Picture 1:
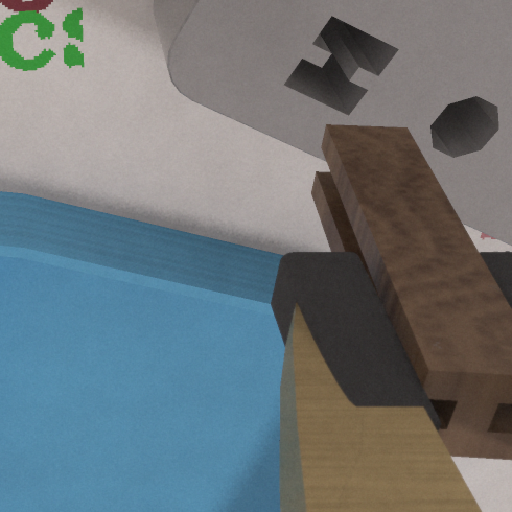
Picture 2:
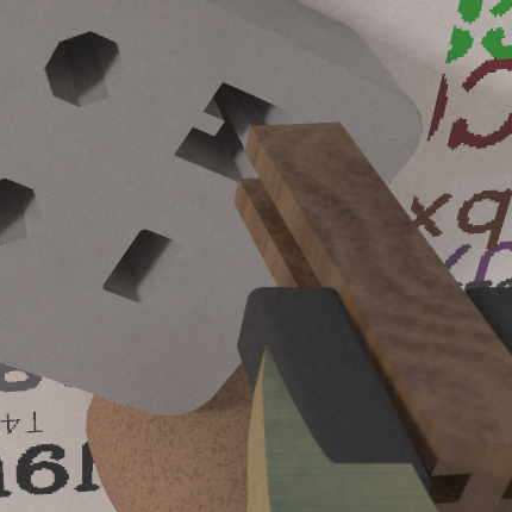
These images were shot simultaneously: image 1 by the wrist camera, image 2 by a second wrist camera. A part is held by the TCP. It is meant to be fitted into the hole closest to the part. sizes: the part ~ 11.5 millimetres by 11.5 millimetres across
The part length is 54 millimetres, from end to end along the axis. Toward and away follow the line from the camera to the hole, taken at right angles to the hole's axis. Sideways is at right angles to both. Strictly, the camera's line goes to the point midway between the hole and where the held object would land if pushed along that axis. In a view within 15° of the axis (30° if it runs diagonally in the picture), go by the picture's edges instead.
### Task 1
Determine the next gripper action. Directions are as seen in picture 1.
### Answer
Swing the part's tail end 4° farther from the camera, pivoting on its tip. Roll it 25° clockwise, as seen from its tail end. Move the part 4 mm right and 5 mm closer to the camera. Then guide it straight in.
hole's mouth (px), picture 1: (340, 67)
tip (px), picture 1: (357, 161)
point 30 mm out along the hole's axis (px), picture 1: (397, 161)
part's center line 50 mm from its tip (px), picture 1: (459, 387)
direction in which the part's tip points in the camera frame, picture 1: [0.09, -0.58, 0.81]
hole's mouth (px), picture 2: (234, 135)
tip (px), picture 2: (285, 163)
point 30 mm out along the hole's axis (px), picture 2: (292, 253)
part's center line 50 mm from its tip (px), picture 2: (463, 450)
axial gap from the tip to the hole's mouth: 19 mm
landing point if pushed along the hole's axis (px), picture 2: (249, 95)
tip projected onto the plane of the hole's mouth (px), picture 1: (326, 103)
